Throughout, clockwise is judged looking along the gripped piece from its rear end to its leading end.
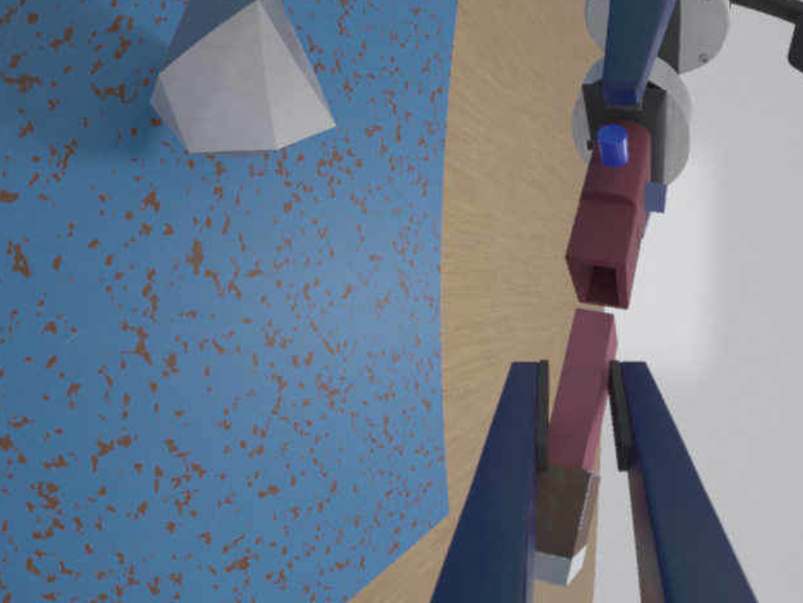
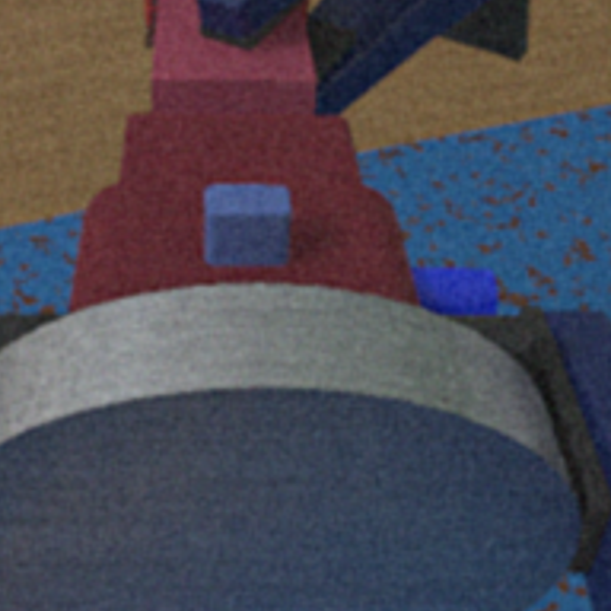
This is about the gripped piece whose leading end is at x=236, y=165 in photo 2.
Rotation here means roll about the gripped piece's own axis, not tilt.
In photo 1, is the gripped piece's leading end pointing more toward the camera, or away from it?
Toward
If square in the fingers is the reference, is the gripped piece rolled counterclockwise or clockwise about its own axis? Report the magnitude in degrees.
0 degrees
